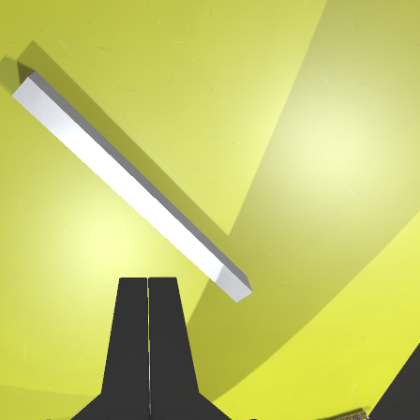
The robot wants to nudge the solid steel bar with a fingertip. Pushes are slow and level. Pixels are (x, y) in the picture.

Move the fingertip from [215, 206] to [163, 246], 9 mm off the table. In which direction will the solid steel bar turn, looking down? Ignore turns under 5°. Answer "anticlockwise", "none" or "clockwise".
clockwise

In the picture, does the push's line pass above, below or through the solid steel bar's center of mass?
Below it

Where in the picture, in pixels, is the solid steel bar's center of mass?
[148, 200]

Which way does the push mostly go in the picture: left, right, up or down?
left
